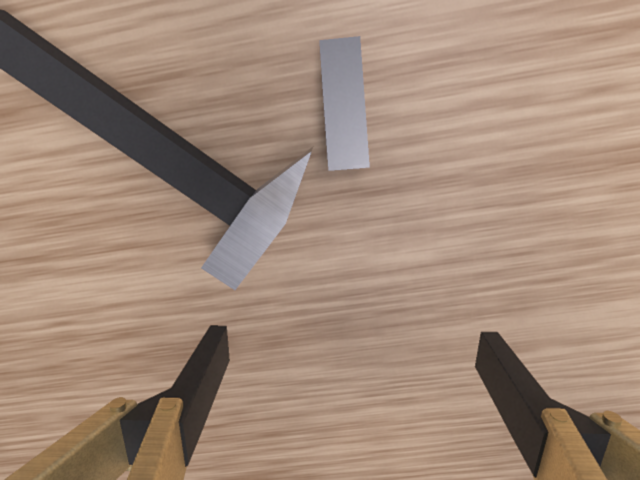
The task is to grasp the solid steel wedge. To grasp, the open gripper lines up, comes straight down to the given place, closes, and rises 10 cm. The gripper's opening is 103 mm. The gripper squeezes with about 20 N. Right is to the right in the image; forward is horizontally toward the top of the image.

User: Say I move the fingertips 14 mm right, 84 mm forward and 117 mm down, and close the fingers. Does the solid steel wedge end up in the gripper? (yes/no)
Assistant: yes

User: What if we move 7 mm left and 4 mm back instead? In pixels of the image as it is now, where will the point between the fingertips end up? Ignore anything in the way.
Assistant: (335, 354)

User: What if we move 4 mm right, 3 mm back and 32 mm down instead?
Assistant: (356, 313)

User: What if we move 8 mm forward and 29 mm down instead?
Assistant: (349, 296)

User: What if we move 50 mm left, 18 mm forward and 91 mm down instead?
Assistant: (265, 233)

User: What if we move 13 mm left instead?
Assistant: (320, 346)

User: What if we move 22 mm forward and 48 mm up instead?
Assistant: (362, 384)

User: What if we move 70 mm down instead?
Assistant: (346, 274)
